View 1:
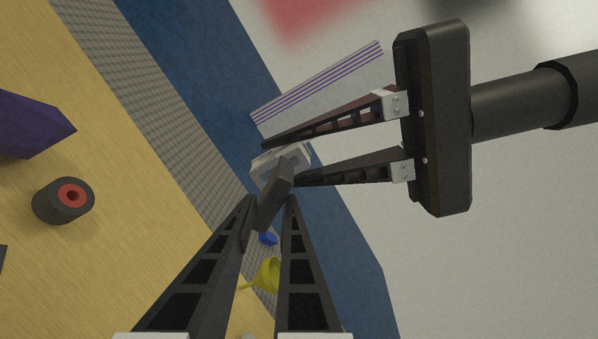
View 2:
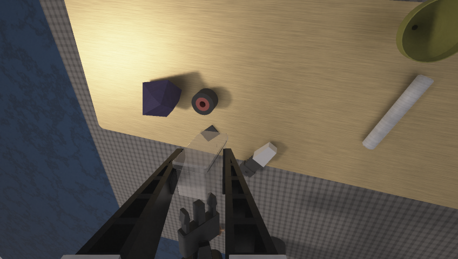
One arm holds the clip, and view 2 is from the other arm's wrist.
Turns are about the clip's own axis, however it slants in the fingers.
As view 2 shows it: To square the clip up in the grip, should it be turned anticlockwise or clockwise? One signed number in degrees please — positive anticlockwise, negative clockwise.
-29
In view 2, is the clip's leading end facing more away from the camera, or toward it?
Toward
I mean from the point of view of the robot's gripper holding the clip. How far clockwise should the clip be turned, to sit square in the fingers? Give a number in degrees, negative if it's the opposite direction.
-29
